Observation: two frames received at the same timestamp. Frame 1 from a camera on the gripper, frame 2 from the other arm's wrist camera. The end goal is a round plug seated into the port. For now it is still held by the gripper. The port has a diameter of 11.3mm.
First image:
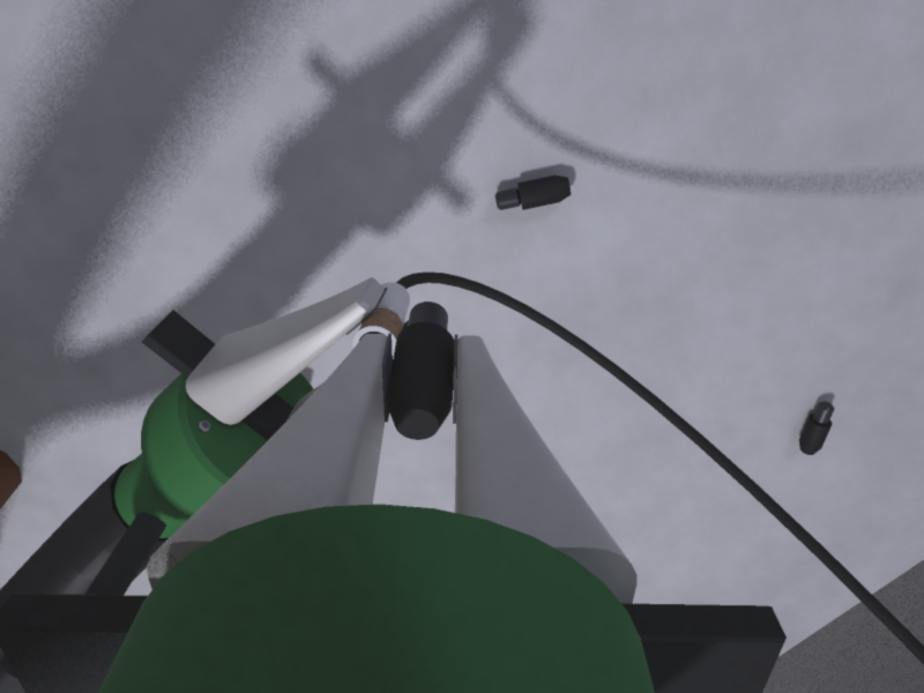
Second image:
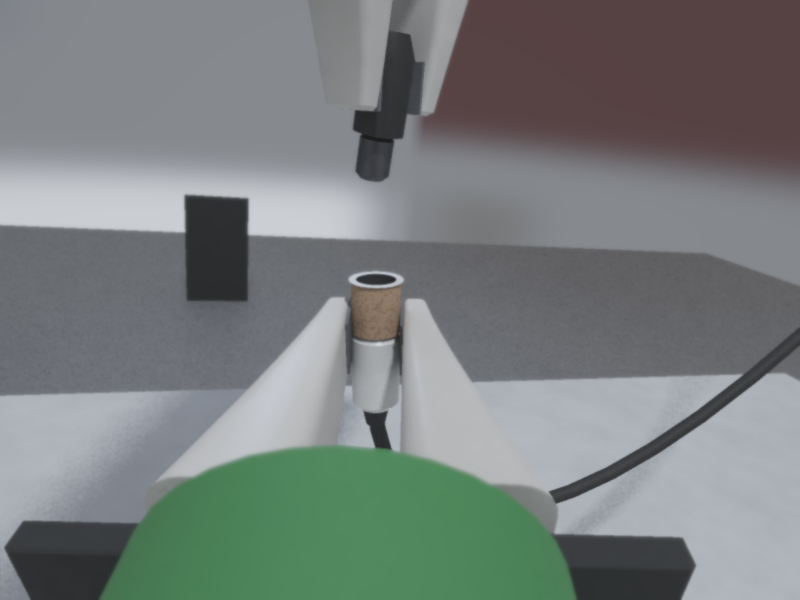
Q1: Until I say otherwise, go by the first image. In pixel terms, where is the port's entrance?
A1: (375, 346)

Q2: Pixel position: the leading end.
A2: (429, 313)

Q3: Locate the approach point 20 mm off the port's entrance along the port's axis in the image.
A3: (363, 378)

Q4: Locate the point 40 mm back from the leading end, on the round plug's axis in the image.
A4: (417, 417)

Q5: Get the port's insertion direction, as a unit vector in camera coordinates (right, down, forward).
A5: [0.06, -0.49, 0.87]

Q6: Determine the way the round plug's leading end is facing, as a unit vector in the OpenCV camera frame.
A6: [0.03, -0.64, 0.77]

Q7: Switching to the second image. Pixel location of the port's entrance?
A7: (376, 279)

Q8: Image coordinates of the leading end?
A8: (371, 178)

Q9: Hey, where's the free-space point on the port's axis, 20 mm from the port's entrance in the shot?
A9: (376, 206)

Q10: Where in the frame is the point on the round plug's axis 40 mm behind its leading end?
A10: (391, 40)

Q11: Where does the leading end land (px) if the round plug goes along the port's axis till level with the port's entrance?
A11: (371, 251)

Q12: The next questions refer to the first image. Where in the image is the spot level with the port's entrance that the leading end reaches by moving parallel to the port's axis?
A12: (436, 280)

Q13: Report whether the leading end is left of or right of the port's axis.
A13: right

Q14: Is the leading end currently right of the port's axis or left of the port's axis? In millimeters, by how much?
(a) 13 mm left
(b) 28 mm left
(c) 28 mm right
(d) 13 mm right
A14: d

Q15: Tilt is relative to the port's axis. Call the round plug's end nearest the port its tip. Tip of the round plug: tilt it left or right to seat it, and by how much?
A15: Right by 5°

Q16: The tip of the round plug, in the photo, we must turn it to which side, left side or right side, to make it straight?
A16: right

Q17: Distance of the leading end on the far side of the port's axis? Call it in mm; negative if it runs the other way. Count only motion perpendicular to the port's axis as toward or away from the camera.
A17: -29

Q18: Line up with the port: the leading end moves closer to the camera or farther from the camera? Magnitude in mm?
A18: farther, 29 mm

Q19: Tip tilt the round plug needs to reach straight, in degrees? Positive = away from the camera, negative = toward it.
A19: +9°

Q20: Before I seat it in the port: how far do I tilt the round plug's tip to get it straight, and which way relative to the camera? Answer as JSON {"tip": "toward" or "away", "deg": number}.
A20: {"tip": "away", "deg": 9}
